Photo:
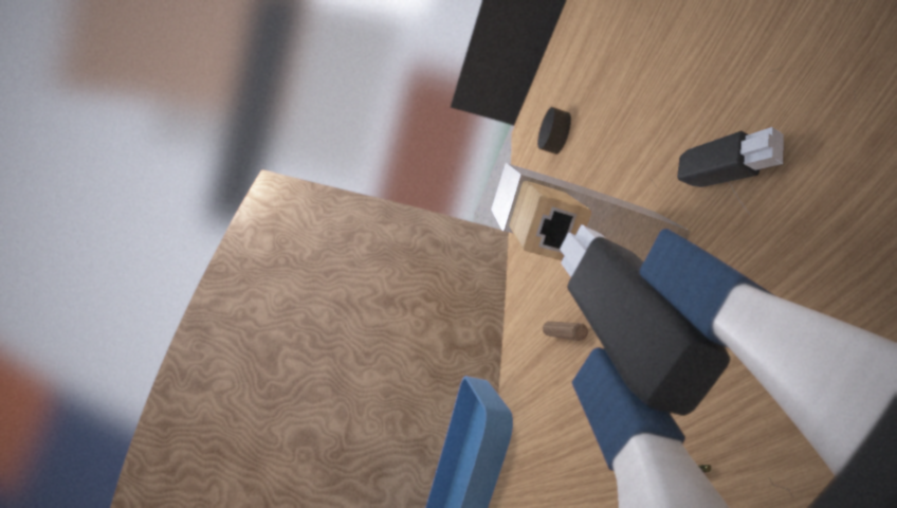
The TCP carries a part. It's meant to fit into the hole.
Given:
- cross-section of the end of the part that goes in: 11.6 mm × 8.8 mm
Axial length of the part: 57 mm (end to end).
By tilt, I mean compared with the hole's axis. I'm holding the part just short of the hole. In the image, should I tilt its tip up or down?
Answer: Down
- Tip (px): (581, 248)
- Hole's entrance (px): (557, 230)
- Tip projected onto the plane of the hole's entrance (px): (551, 218)
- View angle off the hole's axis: 23°
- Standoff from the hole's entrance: 31.0 mm

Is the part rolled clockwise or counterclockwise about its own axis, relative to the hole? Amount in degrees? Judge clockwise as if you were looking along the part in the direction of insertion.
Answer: Clockwise, 8°
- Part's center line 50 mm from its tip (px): (671, 357)
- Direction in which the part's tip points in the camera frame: [-0.02, -0.37, 0.93]

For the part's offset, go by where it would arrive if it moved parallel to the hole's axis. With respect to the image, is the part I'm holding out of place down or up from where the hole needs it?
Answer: up

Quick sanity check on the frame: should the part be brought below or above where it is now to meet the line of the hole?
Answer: Below
